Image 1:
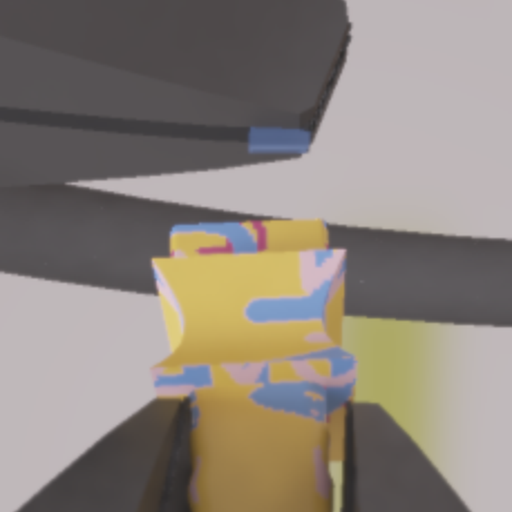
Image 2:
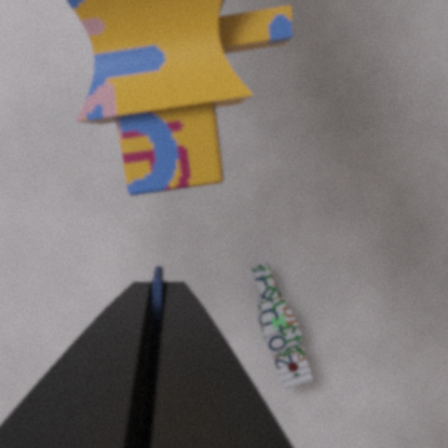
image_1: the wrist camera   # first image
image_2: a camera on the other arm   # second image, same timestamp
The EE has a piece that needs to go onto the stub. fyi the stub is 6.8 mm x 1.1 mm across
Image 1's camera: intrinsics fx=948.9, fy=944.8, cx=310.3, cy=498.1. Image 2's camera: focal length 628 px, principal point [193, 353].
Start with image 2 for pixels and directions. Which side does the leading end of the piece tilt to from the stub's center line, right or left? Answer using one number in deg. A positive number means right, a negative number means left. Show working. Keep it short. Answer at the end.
Leading end at [177, 184]
20 mm back along its center line: [152, 6]
If it were straight, that would be at [176, 2]
The difference has a component of 23.3 px left
At about 8.83 px/mm, that's 23.3 / 8.83 = 2.6 mm
Its rear end leans asin(2.6 / 20) = 7° that way, so its leading end points right
=> 7
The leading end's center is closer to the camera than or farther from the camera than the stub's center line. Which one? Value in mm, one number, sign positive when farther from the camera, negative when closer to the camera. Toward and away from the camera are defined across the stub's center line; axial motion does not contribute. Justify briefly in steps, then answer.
Image 2: leading end at [177, 184], stub at [157, 271]
Image 1: leading end at [251, 255], stub at [279, 151]
Let g be the gap along the axis, d the offset away from image 2's camera, and s the offset to the right in image 2
s ≈ 2.8 mm
In image 2 it looks 10.8 mm out along the axis: 0.96 g + 0.28 d = 10.8
In image 1 it looks -2.7 mm across the axis (right is positive): 1.0 d + 0.09 s = -2.7
Solving: g = 12.1 mm, d = -3.0 mm
=> -3.0
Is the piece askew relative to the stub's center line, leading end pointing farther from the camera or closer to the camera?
Closer
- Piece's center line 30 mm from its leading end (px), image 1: [262, 486]
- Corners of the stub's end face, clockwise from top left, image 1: [249, 147], [309, 148], [309, 154], [249, 153]
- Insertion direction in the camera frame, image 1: [0.02, -0.94, 0.35]
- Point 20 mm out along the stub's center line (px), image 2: [153, 116]
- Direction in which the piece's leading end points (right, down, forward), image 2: [0.14, 0.94, 0.33]
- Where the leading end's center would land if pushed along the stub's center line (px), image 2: [179, 278]
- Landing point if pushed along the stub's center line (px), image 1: [255, 168]
